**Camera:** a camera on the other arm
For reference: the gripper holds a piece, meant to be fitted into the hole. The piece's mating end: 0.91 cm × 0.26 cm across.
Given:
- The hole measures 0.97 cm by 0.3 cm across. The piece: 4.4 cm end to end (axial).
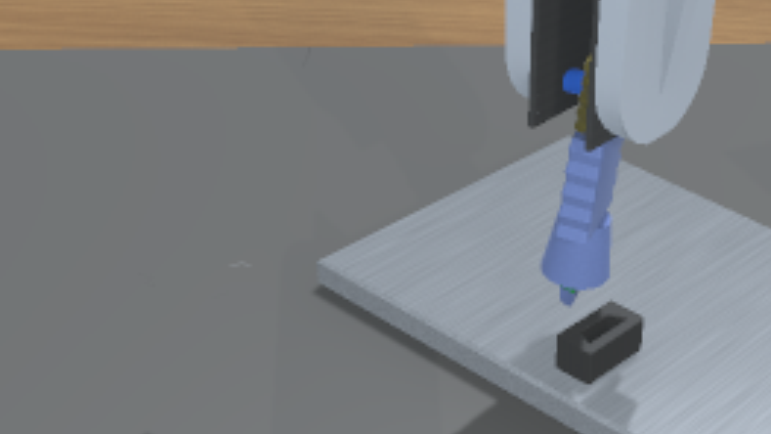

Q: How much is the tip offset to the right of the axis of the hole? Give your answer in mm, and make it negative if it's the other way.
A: -5.5
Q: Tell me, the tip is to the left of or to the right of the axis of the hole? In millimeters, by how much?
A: Left, 5.5 mm
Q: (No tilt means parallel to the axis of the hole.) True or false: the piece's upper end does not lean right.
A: false
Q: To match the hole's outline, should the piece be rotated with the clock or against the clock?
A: with
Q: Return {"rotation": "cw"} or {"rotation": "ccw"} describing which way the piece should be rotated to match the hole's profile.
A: {"rotation": "cw"}
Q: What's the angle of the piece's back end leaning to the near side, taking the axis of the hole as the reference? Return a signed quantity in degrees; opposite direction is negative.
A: -1.6
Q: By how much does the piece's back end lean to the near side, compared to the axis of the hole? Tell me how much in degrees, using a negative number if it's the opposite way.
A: -1.6
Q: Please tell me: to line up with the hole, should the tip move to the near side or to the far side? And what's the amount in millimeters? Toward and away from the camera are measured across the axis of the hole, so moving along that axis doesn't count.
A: Near side, 5.6 mm
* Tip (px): [570, 296]
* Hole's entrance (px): [601, 326]
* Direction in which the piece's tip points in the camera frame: [-0.19, 0.81, 0.56]
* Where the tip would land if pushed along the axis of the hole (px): [570, 305]
